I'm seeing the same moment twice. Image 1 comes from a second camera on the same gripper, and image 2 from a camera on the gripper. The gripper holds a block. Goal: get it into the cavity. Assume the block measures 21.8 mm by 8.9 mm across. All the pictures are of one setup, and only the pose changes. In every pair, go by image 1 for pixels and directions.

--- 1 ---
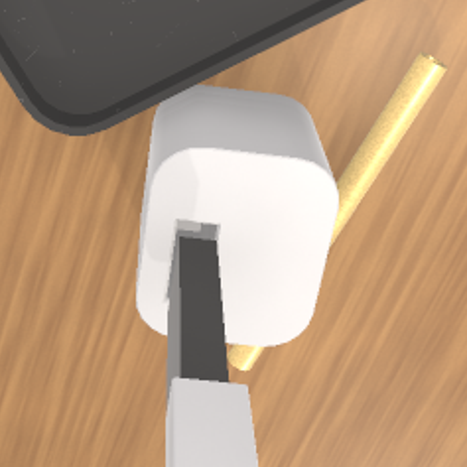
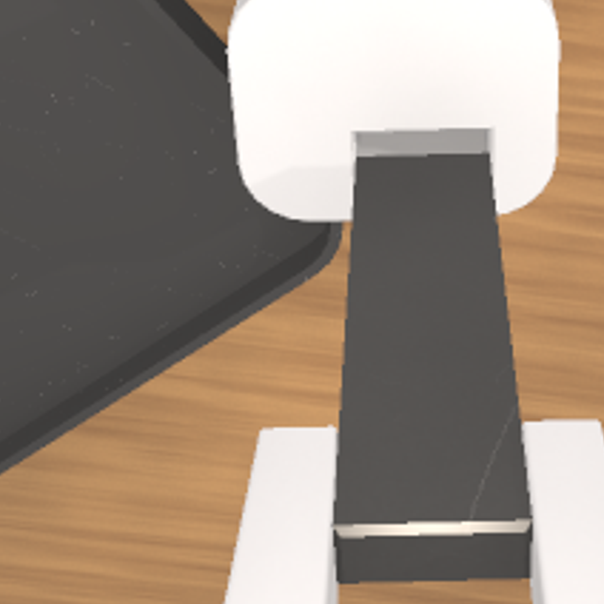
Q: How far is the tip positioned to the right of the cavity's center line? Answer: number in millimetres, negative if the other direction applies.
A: 0.0
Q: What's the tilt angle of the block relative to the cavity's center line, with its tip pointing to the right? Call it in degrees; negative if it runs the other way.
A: 0
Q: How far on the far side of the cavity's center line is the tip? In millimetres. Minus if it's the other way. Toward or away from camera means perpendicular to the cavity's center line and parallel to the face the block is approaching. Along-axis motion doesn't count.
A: 0.0
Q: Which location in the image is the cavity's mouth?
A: [191, 264]
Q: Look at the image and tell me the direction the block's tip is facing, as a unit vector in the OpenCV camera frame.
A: [-0.01, -0.45, 0.89]

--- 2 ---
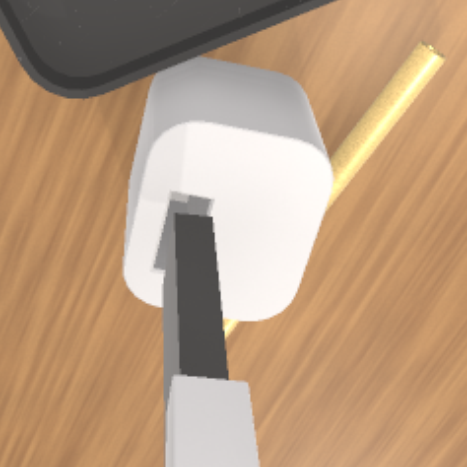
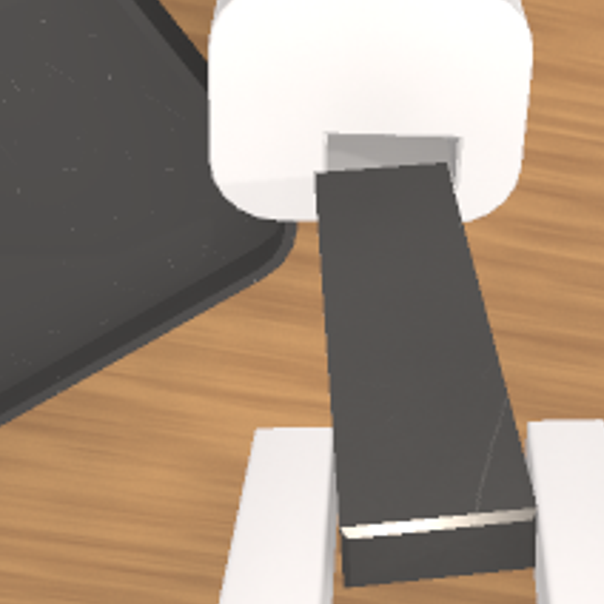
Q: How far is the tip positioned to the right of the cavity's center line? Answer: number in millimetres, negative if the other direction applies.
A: 1.2
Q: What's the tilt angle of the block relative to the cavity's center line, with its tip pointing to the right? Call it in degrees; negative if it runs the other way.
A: -1
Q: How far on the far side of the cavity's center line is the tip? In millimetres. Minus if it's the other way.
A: -1.9
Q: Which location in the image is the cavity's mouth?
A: [181, 236]
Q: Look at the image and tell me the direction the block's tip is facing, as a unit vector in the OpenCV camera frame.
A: [-0.03, -0.54, 0.84]
